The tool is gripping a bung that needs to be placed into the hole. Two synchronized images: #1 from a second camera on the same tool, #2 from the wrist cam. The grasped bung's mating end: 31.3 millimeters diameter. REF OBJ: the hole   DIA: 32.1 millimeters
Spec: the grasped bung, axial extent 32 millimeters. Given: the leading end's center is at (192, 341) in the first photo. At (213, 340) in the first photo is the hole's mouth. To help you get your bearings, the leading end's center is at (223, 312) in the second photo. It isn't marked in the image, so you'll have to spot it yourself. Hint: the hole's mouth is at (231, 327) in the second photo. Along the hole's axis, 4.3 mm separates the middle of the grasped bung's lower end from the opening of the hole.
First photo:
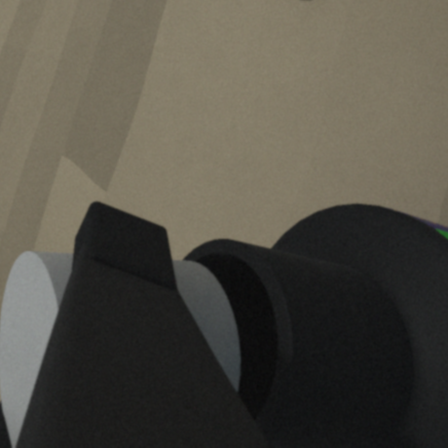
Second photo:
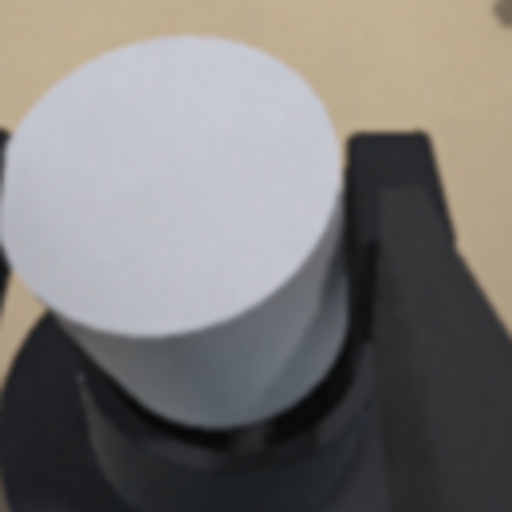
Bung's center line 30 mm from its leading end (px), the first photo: (37, 355)
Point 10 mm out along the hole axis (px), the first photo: (171, 334)
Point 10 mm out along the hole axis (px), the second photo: (234, 292)
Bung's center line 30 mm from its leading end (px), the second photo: (166, 184)
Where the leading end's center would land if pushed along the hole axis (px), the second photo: (222, 326)
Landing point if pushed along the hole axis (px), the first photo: (210, 344)

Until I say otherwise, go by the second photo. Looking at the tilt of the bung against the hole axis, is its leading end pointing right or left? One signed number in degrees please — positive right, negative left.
12.1

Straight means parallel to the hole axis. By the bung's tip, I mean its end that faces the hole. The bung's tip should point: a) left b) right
a

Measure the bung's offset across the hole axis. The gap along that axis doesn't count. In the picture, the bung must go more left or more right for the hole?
More right

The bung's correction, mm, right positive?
1 mm

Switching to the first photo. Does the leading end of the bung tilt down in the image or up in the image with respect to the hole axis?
Up

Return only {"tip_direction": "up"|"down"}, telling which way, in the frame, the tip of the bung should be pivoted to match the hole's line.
{"tip_direction": "down"}
